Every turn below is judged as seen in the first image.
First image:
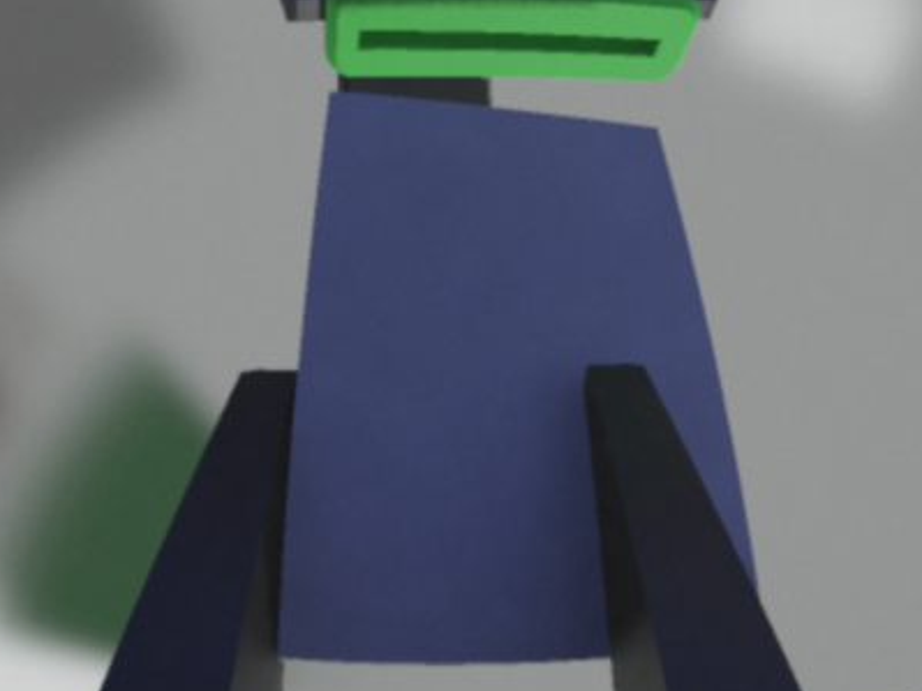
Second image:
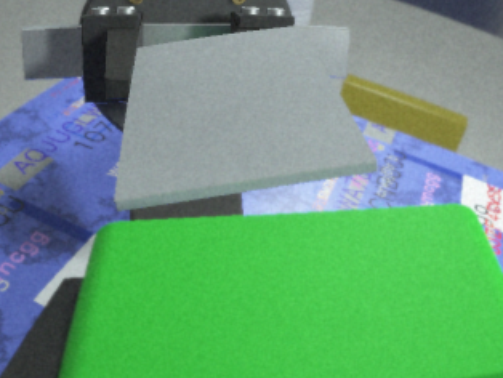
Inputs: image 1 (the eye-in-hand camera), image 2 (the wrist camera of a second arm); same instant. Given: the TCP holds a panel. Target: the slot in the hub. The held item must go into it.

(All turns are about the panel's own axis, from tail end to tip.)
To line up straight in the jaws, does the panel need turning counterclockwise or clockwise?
Counterclockwise
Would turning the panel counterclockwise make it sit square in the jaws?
Yes
